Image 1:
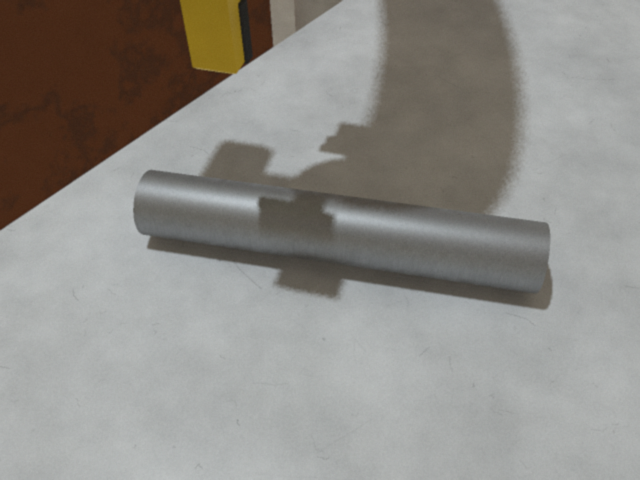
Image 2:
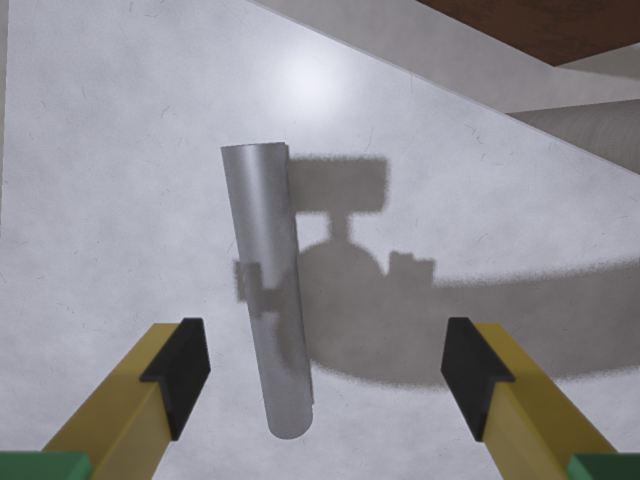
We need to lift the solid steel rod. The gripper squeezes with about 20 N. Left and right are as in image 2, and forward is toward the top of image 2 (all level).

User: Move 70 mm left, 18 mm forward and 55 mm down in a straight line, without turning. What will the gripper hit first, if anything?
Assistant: Nothing
